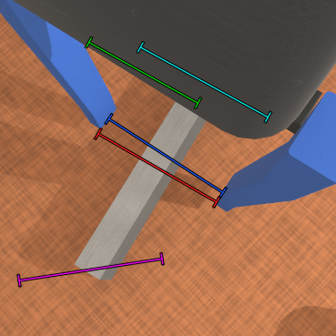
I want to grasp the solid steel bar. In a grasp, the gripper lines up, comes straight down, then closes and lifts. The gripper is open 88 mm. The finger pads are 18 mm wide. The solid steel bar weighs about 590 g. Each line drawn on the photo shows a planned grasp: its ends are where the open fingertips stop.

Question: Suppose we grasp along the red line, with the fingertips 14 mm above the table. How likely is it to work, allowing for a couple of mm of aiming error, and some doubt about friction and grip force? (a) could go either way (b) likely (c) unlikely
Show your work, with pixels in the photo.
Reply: Open fingertips: (98, 133) and (216, 202)
Way in: clear.
The fingers overlap it by 18 mm from their tips.
Width at the pads: 16 mm
Once gripped, the pads press on it head-on.
Weight: about 590 g
Center of mass: (156, 170), 2 mm horizontally from the middle of where it's gripped
The pads can hold that.
Answer: b
